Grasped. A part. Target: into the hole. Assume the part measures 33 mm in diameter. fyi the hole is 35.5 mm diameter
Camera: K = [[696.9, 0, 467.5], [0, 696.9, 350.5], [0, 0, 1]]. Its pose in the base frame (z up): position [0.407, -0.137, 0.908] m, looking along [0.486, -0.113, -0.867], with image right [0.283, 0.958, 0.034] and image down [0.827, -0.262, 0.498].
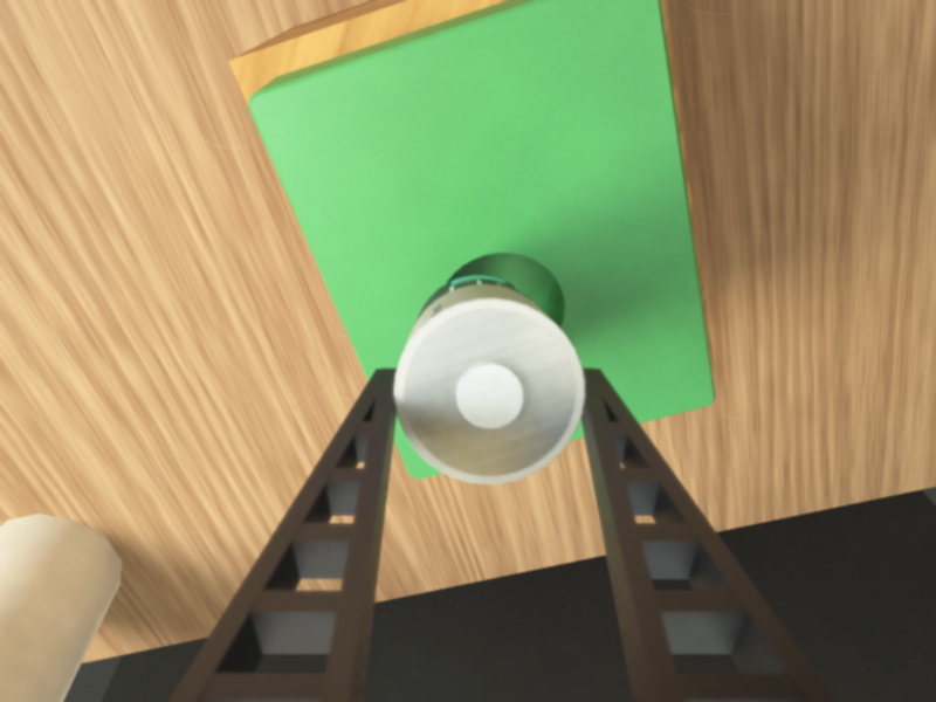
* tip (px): (478, 338)
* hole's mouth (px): (501, 312)
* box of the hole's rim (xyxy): [437, 252, 564, 366]
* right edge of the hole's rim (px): (564, 303)
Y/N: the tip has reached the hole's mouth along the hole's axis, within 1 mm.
no
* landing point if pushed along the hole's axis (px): (475, 311)
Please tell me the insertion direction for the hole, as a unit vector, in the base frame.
[0.00, 0.00, -1.00]
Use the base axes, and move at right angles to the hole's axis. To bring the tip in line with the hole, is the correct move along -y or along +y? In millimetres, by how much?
6.7 mm +y
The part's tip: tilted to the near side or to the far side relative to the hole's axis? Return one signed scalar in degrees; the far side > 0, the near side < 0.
20
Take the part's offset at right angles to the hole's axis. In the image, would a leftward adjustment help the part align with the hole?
No
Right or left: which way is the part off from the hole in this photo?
It's off to the left.
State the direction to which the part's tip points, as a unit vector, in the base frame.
[0.33, -0.08, -0.94]
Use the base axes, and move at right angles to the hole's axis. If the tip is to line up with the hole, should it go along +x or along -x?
+x
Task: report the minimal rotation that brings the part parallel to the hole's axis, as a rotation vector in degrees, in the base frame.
[5, 19, 0]
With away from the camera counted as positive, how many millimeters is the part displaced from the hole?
-1.2 mm
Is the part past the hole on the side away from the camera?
No
